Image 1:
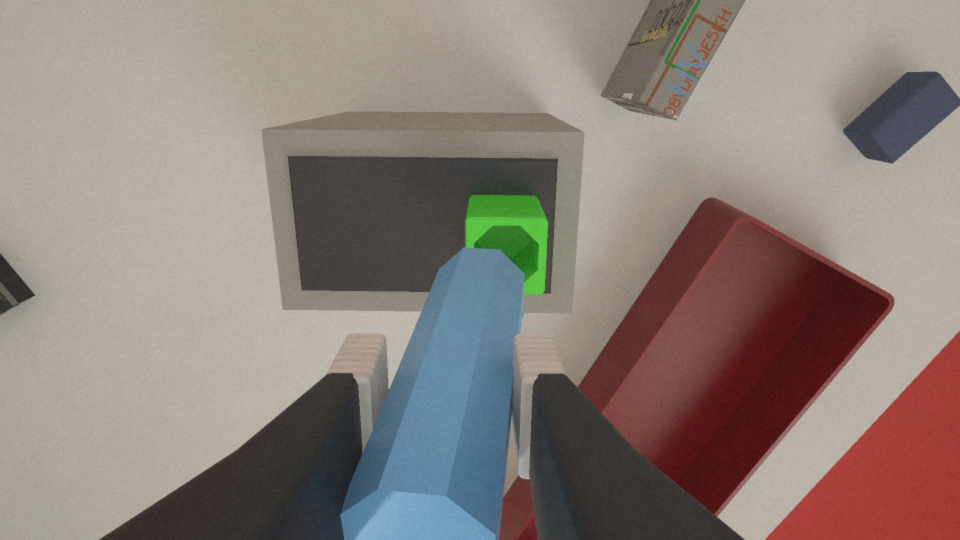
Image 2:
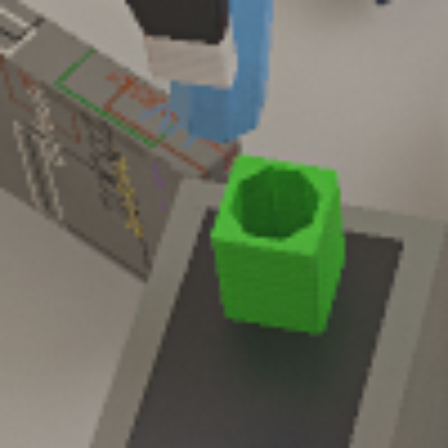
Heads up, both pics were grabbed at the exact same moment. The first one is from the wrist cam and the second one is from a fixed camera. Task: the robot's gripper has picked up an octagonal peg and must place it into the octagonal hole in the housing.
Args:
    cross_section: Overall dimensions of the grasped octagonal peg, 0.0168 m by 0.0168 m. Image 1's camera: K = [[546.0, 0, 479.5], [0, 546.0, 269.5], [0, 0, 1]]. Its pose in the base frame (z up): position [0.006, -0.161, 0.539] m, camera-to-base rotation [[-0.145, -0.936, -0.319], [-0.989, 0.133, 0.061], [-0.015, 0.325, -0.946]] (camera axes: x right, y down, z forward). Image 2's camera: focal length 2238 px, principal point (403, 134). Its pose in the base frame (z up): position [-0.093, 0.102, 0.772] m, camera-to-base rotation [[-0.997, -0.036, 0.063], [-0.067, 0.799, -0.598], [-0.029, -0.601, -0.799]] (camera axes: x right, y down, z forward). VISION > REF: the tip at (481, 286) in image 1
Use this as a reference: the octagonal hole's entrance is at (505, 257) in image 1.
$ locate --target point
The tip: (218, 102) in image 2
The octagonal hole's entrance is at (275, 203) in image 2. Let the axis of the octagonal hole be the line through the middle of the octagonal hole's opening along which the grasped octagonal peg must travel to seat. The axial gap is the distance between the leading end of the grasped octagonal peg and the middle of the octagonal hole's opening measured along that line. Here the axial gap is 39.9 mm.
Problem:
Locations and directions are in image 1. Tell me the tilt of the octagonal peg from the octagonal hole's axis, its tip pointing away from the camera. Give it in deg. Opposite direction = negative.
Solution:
-8.2
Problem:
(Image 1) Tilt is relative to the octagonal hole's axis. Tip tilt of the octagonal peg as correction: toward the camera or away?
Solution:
As correction, the tip should be tilted 8.2° away from the camera.
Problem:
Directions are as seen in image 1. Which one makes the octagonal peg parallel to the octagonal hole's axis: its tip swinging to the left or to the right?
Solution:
left
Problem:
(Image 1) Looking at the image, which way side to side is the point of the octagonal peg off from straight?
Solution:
Right
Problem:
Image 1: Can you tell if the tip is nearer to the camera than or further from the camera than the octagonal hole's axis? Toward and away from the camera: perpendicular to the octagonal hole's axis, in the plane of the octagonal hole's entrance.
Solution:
nearer
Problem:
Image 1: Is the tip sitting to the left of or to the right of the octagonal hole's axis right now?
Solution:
left
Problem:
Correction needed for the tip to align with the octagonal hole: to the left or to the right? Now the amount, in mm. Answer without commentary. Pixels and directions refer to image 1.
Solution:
5.8 mm right
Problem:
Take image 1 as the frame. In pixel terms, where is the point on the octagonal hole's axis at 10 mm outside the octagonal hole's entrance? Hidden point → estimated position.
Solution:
(507, 269)
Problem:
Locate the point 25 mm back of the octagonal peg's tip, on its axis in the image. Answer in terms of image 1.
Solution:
(462, 363)
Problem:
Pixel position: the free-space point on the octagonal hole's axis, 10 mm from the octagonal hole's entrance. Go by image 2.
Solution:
(271, 174)
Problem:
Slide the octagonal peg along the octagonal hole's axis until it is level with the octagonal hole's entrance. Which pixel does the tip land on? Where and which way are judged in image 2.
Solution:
(237, 222)
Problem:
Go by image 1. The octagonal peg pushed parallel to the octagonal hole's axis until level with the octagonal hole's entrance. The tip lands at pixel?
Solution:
(483, 234)
